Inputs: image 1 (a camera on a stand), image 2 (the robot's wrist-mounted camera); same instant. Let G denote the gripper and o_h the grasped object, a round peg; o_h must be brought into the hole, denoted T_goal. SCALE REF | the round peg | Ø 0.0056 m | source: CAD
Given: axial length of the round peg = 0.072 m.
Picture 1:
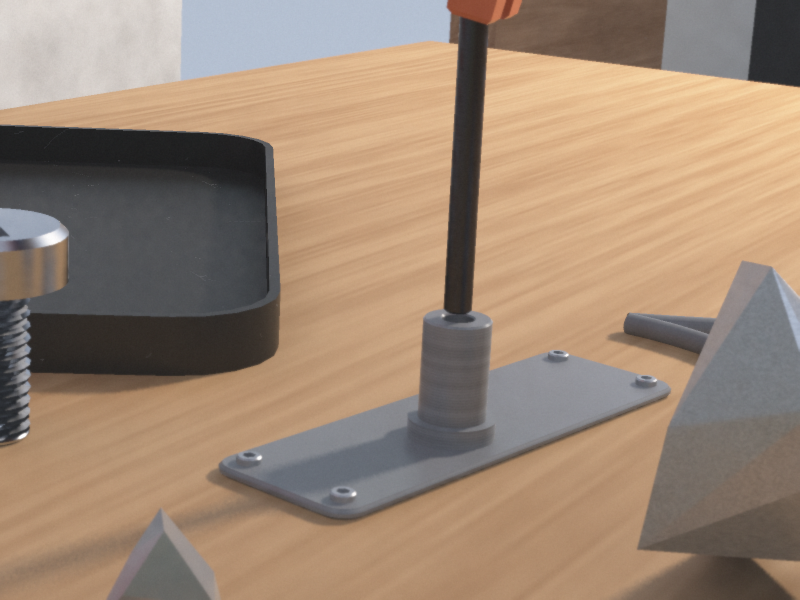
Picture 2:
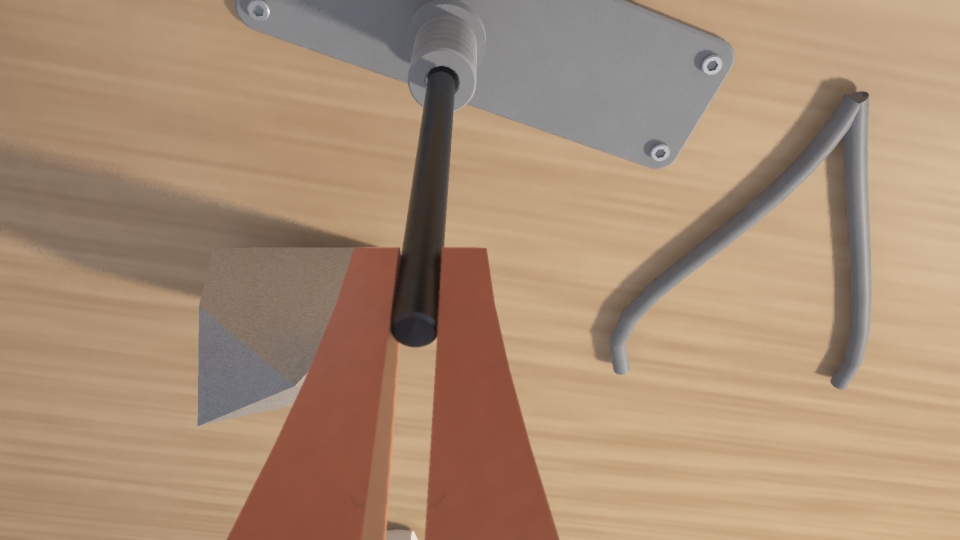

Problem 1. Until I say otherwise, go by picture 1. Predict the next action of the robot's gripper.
It's lined up and straight, so slide it straight in.
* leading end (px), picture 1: (457, 311)
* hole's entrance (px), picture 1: (458, 317)
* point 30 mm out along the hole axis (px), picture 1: (467, 166)
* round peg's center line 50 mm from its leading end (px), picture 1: (472, 54)
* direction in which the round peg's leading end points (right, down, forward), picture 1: [-0.05, 0.96, 0.27]
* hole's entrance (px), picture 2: (442, 82)
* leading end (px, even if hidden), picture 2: (441, 84)
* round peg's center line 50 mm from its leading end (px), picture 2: (425, 226)
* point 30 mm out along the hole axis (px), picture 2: (434, 155)
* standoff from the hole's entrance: 1.4 mm
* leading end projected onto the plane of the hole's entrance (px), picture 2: (441, 81)
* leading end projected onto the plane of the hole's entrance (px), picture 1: (457, 317)
